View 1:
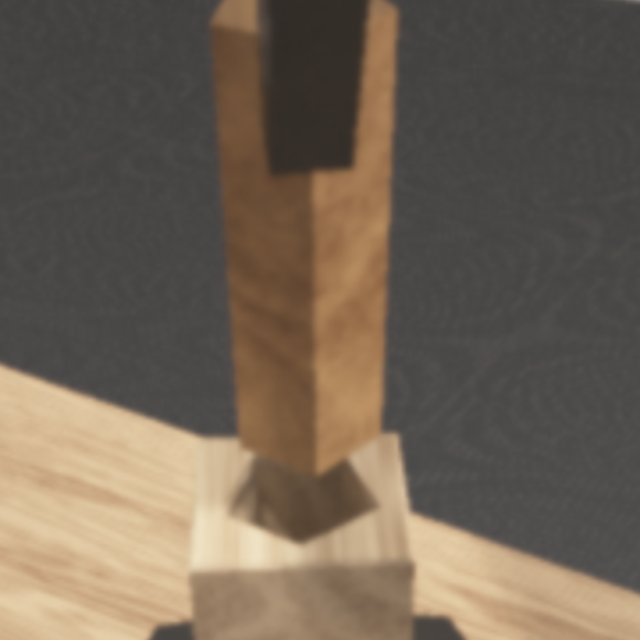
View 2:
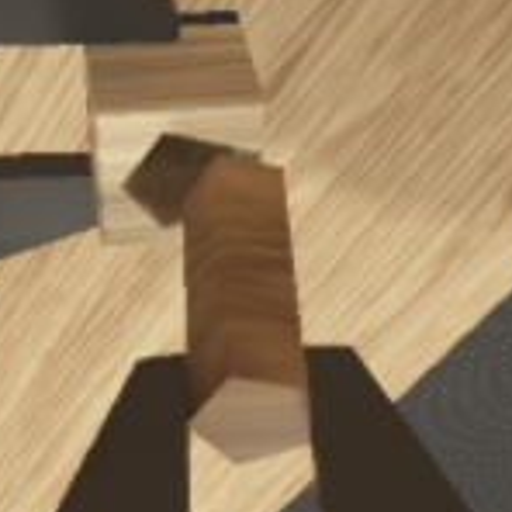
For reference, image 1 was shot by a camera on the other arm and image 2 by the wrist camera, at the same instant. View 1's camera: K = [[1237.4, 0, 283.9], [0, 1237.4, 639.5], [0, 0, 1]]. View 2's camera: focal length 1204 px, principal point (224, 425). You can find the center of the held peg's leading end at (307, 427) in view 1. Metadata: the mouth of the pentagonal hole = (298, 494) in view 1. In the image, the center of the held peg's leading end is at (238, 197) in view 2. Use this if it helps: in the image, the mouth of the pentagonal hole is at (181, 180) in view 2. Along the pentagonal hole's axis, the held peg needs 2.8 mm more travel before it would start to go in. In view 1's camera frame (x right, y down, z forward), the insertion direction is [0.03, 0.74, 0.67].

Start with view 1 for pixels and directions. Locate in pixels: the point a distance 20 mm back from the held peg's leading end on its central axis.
(304, 229)

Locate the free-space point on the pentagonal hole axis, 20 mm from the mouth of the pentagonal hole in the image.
(292, 285)

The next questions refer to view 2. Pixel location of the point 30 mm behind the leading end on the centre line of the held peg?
(250, 371)

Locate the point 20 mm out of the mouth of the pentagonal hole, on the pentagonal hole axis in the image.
(204, 286)

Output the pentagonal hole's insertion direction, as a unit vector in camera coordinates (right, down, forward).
[-0.15, -0.72, 0.68]

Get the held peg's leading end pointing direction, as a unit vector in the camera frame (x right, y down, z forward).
[-0.03, -0.73, 0.69]

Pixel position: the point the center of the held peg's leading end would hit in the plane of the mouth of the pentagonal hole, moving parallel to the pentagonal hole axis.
(235, 184)

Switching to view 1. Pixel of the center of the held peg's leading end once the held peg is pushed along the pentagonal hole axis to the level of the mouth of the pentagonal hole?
(308, 453)

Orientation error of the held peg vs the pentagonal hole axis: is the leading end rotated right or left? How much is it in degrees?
0°

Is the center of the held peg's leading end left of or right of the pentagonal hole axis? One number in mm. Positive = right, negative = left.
1.0

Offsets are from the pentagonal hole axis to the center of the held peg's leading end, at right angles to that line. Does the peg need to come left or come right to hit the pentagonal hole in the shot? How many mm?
Left, 1.0 mm

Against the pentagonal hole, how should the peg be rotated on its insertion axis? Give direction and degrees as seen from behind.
Clockwise 5°

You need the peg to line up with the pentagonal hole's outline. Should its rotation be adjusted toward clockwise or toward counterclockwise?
It should be adjusted toward clockwise.

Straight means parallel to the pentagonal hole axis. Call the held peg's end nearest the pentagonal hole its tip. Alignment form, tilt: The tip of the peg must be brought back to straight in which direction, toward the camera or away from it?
The tip must be brought back 7° toward the camera.

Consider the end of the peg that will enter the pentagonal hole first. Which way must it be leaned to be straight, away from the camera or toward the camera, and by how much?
Toward the camera, 7°

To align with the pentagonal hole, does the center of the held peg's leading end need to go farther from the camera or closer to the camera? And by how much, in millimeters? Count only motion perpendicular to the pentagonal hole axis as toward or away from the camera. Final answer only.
closer, 6.6 mm

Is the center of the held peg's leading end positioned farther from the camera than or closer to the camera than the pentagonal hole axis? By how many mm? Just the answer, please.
farther, 6.6 mm

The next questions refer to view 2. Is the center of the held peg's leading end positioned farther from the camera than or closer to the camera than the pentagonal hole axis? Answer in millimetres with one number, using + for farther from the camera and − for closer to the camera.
2.4

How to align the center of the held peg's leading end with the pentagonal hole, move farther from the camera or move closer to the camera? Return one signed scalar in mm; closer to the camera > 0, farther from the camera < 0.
2.4
